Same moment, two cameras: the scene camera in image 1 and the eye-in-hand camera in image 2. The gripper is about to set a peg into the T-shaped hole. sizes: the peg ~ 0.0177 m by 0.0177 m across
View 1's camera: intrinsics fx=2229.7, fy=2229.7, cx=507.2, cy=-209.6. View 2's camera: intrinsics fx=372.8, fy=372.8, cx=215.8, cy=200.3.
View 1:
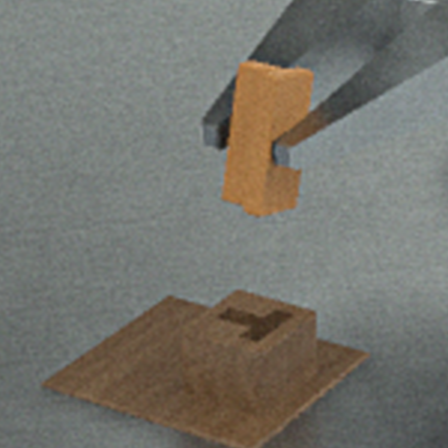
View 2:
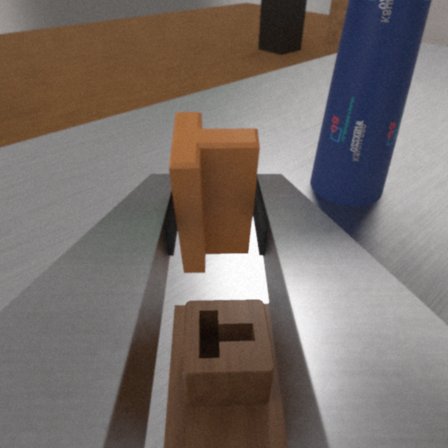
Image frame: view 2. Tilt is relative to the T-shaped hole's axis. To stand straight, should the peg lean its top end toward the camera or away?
away

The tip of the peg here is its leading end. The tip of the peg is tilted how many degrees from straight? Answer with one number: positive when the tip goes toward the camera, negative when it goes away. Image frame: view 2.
-14°

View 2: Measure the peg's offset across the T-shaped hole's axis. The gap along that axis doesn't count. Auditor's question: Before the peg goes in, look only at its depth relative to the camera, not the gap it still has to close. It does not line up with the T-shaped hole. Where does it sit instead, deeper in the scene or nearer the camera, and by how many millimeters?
Deeper in the scene, 1.5 mm

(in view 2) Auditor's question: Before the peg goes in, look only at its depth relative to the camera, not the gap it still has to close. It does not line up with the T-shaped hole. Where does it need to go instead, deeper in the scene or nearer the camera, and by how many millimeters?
Nearer the camera, 1.5 mm

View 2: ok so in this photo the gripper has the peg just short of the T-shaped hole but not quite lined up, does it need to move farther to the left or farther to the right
farther to the right

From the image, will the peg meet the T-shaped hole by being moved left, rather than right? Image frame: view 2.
No
